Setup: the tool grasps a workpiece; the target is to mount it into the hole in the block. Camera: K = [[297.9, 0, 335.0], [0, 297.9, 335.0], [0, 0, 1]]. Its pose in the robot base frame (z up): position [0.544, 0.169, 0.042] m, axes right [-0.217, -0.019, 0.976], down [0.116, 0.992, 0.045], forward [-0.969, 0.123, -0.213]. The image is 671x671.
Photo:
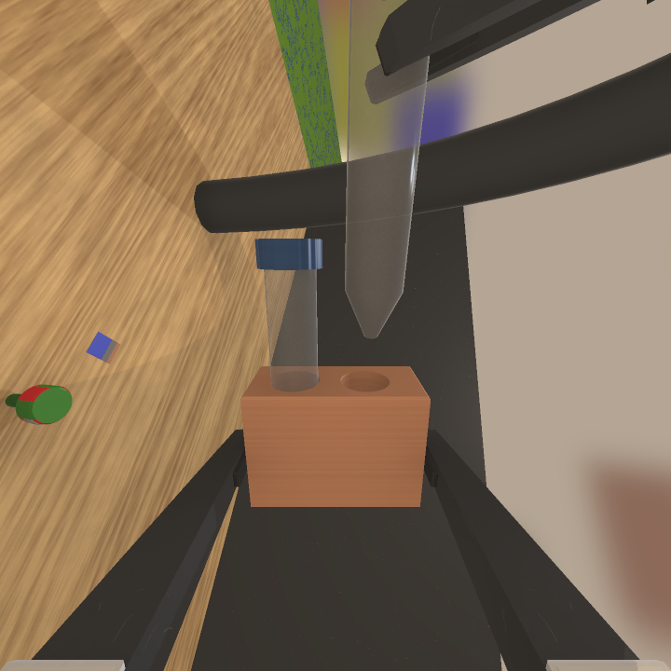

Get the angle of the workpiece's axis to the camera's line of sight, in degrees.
63°

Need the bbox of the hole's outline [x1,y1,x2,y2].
[340, 371, 389, 391]

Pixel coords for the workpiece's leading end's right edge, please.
[377, 336]

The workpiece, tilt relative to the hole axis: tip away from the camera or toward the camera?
away

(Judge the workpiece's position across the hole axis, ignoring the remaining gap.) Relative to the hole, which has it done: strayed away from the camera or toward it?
toward

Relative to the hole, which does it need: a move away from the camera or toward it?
away

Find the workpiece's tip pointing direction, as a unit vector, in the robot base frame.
[-0.35, 0.94, -0.06]

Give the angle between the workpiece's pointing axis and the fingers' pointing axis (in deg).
65°

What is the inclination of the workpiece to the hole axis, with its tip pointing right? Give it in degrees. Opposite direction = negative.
-1

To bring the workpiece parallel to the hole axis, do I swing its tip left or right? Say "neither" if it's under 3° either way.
neither

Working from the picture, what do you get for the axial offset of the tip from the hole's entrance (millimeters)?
18.5 mm

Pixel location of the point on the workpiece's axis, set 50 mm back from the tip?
[383, 132]

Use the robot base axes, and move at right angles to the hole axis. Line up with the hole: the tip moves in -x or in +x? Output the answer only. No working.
-x

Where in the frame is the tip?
[370, 335]

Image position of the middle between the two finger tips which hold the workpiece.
[374, 74]

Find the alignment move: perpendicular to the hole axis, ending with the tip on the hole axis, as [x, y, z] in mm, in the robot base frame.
[-8.3, -1.4, -2.3]

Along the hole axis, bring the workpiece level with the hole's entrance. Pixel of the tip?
[368, 392]

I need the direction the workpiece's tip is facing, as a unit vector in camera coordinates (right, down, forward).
[0.00, 0.89, 0.46]

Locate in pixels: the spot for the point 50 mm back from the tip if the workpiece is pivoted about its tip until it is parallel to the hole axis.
[377, 142]

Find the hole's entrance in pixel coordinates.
[364, 380]
